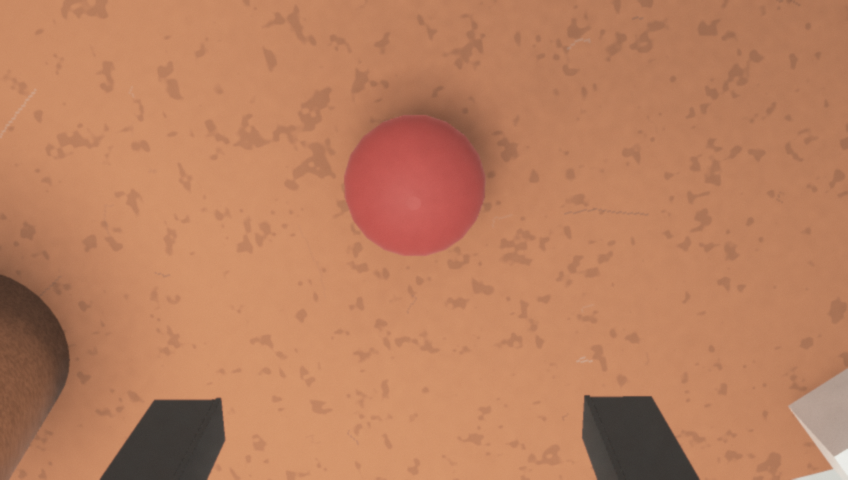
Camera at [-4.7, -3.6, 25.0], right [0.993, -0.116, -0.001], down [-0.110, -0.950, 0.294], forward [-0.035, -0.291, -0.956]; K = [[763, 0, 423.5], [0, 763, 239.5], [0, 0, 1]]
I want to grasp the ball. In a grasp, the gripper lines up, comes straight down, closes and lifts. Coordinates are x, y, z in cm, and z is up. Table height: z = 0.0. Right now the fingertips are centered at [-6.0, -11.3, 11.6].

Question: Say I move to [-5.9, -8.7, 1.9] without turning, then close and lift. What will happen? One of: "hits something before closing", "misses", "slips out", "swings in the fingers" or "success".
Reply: success

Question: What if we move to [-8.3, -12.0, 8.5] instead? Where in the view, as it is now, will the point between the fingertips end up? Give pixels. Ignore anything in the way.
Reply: [314, 385]

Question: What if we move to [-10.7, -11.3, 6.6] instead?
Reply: [233, 337]
